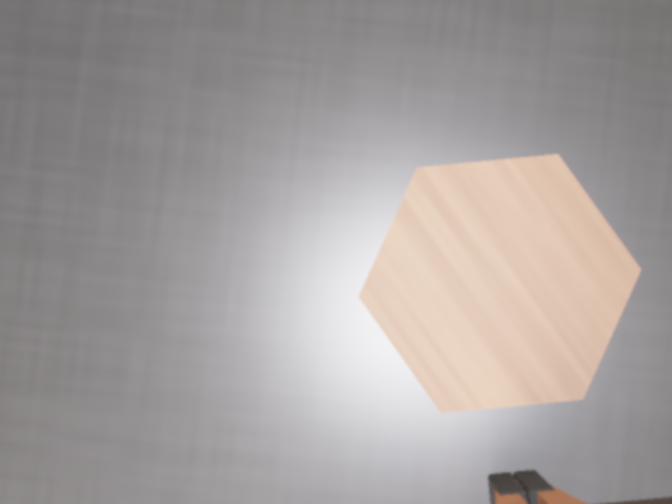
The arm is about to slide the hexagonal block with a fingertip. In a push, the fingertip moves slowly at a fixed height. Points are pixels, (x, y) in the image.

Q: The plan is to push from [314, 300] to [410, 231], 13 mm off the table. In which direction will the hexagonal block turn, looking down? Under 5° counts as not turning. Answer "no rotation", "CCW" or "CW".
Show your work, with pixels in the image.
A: In the image, it goes mostly right.
The center of mass is at [496, 284].
The push's line passes above the center of mass.
Pushing right, above the center of mass, turns it clockwise.
Answer: CW
